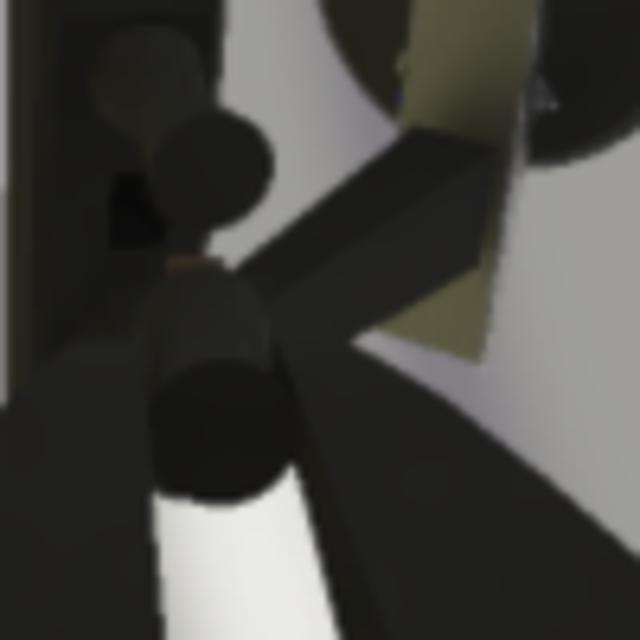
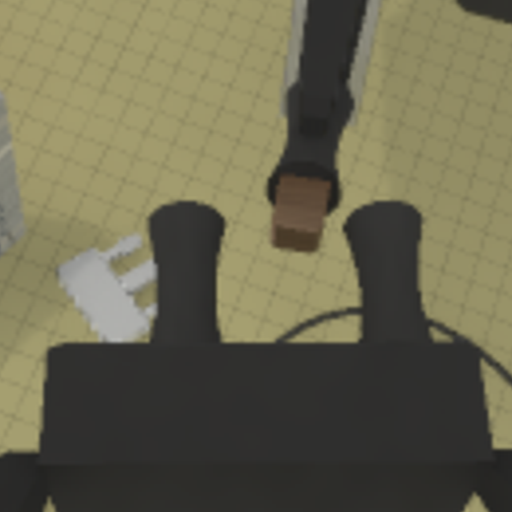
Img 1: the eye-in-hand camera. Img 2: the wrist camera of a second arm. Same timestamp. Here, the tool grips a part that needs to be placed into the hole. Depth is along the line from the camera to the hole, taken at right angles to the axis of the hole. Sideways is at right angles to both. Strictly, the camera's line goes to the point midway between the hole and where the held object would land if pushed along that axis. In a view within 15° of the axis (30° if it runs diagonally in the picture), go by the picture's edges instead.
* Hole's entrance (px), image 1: [139, 210]
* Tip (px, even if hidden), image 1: [194, 291]
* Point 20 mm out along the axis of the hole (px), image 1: [197, 310]
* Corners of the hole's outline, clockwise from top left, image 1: [111, 173], [171, 170], [167, 246], [107, 250]
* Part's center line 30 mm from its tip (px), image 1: [220, 426]
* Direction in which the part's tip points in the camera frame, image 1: [-0.03, -0.28, 0.96]
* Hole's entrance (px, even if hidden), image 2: [292, 367]
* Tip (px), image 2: [294, 240]
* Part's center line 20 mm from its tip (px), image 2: [311, 149]
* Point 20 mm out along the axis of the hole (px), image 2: [285, 233]
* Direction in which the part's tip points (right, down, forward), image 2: [-0.17, 0.75, -0.63]
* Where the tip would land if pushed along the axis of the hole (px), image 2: [302, 367]
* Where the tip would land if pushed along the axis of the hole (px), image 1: [140, 198]

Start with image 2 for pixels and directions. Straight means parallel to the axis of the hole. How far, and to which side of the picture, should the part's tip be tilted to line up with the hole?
9° to the right

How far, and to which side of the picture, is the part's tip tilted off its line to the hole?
9° to the left

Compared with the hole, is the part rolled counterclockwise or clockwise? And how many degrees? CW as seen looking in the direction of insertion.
Counterclockwise, 2°

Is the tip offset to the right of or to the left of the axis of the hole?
Right

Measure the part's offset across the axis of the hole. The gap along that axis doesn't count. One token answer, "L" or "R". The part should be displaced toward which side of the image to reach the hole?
L

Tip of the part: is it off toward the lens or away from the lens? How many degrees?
Toward the lens, 14°

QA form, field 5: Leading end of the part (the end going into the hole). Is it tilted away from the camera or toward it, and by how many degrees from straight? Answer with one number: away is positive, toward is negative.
-14°

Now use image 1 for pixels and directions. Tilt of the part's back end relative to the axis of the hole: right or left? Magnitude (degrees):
Left, 6°
